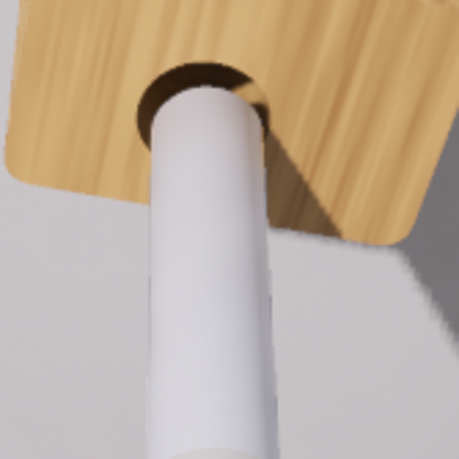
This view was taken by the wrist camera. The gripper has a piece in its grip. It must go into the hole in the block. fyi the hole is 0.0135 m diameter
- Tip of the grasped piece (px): (206, 129)
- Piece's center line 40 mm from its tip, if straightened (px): (212, 405)
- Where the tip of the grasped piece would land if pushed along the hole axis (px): (206, 128)
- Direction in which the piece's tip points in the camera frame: [-0.03, -0.73, 0.68]
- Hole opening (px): (203, 119)
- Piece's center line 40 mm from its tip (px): (212, 406)
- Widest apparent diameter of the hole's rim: 134 px
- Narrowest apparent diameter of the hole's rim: 112 px

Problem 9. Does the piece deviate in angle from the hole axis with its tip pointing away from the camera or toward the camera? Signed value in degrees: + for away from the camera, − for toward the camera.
0
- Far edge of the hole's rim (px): (204, 173)
